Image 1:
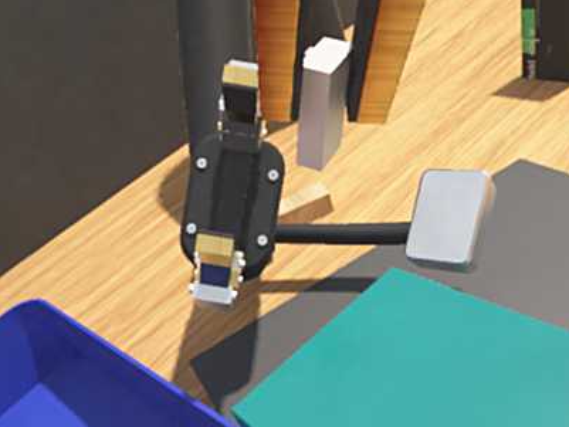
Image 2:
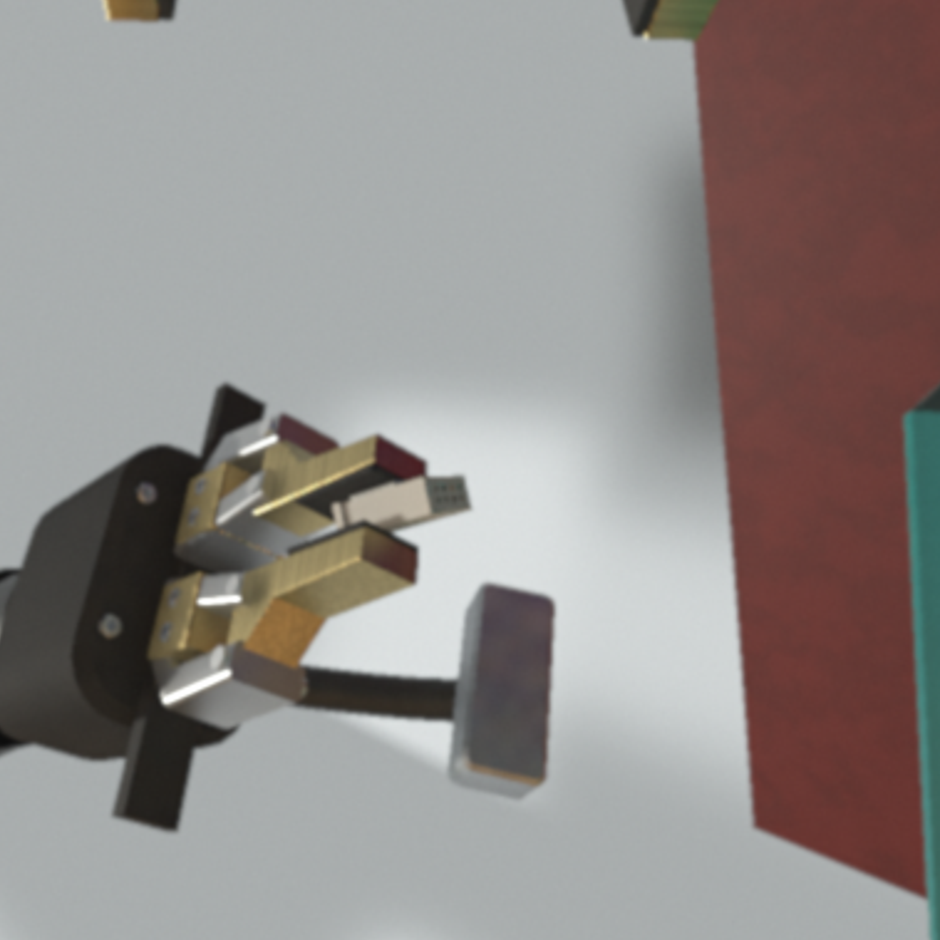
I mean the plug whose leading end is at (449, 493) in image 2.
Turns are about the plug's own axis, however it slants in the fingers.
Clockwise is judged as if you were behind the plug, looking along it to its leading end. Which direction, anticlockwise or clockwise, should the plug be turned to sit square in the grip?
anticlockwise
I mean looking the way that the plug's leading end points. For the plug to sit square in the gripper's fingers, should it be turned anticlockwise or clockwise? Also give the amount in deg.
26 deg anticlockwise
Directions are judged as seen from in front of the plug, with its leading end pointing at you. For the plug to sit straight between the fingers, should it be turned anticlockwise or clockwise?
clockwise
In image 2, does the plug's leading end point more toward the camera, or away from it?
toward
